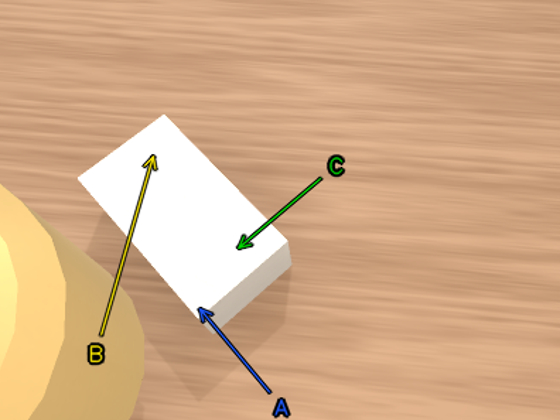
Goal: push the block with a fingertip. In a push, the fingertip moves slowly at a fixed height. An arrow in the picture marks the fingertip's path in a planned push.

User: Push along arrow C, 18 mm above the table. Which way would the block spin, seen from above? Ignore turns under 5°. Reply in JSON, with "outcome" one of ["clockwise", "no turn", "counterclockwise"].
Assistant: {"outcome": "clockwise"}
